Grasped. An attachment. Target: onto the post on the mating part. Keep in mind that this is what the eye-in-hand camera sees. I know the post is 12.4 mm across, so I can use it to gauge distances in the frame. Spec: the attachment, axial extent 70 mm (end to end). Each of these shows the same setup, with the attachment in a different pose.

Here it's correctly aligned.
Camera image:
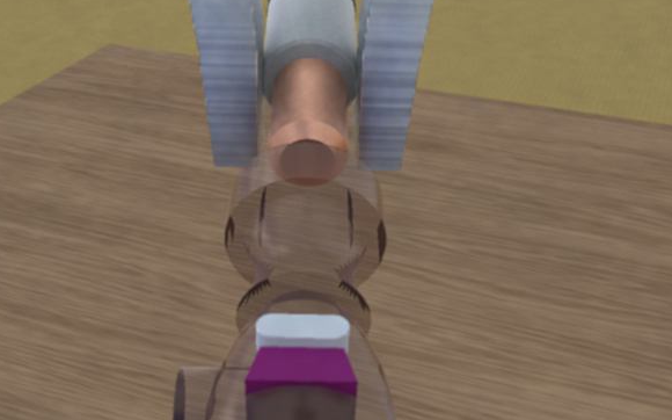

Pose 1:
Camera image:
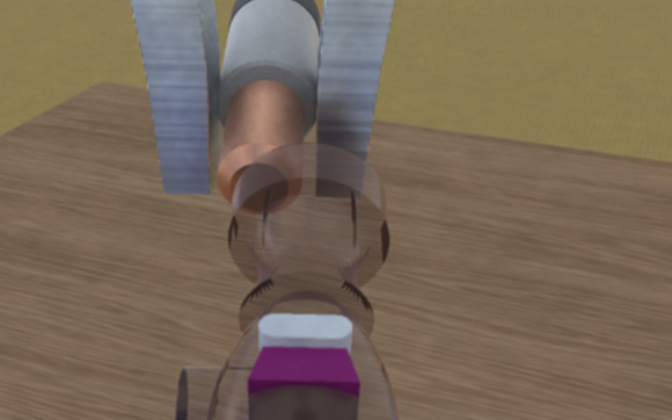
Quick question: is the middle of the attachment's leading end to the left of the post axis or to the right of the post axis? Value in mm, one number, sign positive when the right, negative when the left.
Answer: +7.4
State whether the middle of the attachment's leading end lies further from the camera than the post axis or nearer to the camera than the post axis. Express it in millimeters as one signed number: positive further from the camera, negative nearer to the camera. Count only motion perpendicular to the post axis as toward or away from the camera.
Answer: +1.1
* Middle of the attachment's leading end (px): x=310, y=205
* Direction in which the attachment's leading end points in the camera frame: [0.00, -0.64, 0.76]

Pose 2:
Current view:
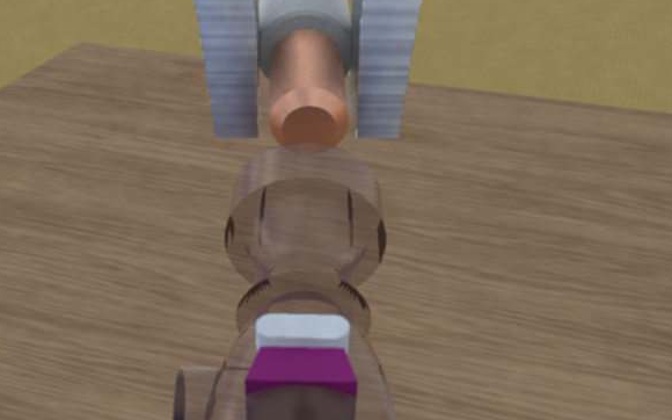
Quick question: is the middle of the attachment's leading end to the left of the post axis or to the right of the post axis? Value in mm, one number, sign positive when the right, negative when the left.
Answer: -0.9
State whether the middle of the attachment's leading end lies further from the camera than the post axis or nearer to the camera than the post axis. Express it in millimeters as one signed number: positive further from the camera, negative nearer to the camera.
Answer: +2.5
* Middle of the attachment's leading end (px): x=306, y=205
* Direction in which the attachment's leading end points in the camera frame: [0.00, -0.65, 0.76]

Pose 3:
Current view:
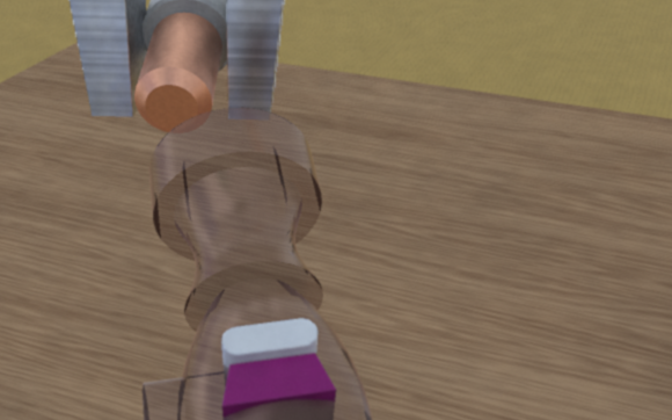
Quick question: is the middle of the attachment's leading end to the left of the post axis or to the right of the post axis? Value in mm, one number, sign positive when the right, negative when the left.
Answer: +10.0
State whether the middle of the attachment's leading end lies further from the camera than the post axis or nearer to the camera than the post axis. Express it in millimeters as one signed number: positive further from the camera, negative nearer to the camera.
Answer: -8.2
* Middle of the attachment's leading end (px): x=231, y=167
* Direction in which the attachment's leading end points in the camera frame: [-0.19, -0.76, 0.62]

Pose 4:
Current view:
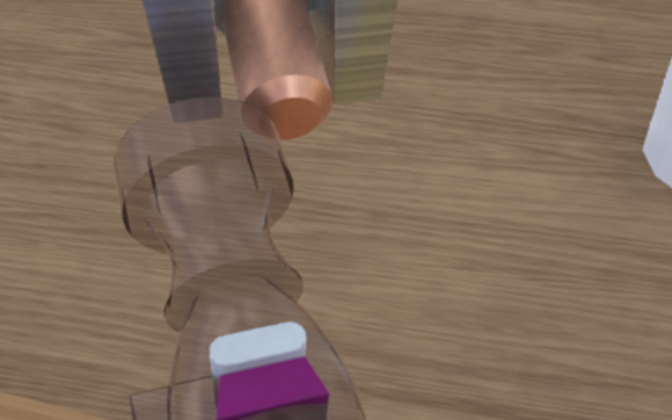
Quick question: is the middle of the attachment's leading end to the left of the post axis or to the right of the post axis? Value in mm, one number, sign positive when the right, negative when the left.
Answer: -12.9
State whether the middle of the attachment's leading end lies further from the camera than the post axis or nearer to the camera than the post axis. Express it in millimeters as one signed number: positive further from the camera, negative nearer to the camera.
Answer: +0.9
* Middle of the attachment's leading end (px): x=197, y=155
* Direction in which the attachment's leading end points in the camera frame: [-0.27, -0.79, 0.55]
